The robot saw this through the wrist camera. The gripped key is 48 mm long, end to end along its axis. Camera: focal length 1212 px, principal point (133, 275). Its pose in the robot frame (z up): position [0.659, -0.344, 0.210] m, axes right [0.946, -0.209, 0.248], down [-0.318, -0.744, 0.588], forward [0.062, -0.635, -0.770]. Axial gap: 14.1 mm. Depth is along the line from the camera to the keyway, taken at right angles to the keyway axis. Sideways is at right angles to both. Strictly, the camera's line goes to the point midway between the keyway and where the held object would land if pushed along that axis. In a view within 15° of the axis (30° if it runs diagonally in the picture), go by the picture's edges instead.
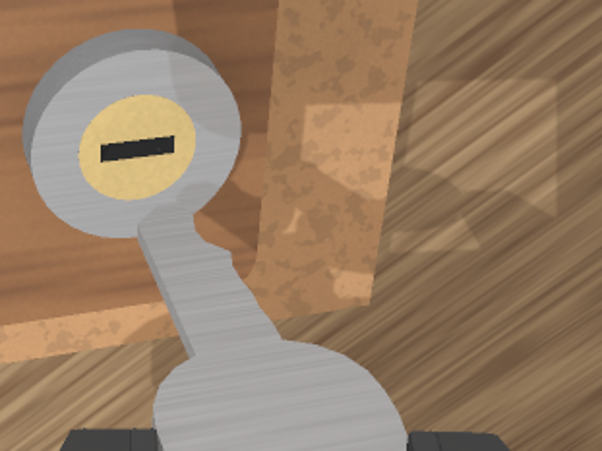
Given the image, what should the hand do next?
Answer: It's lined up and straight, so push it straight in.

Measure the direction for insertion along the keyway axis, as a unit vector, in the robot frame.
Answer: [0.00, 0.00, -1.00]

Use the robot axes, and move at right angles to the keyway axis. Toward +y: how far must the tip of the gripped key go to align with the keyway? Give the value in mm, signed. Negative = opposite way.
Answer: 0.0

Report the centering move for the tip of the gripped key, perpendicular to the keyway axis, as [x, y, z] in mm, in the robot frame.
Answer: [0.0, 0.0, 0.0]

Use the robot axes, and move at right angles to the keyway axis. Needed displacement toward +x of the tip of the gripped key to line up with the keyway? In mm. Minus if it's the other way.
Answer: 0.0

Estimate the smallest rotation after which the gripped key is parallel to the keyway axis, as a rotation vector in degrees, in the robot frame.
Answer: [0, 0, 0]
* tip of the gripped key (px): (168, 211)
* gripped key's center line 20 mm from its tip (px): (221, 319)
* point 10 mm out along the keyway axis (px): (159, 192)
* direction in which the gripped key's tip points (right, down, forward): [-0.25, -0.59, 0.77]
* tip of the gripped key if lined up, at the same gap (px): (168, 211)
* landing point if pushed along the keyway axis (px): (137, 148)
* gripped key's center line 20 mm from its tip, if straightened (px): (221, 319)
